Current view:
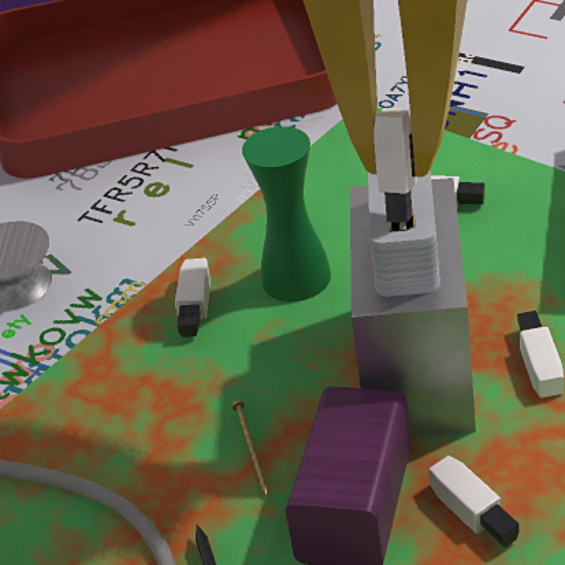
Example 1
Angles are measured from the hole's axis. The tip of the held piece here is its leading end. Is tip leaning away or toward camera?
toward

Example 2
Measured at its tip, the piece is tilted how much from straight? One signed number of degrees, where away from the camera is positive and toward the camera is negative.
-17°

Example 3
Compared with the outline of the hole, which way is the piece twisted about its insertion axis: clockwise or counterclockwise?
It's twisted clockwise.

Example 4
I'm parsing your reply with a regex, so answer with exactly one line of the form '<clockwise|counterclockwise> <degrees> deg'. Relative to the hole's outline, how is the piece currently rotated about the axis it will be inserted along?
clockwise 20 deg

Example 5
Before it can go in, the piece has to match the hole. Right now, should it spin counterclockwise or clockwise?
counterclockwise
